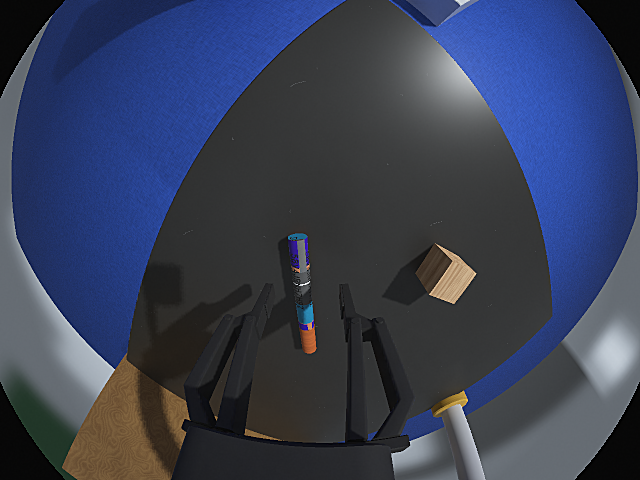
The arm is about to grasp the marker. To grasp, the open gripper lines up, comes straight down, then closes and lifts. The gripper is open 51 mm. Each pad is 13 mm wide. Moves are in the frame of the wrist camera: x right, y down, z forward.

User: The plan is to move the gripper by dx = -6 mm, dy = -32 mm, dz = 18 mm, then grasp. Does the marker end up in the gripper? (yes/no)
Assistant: yes

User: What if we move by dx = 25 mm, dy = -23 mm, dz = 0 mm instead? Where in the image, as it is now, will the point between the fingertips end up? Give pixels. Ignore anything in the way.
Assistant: (339, 261)

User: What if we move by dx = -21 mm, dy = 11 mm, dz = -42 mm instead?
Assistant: (269, 322)
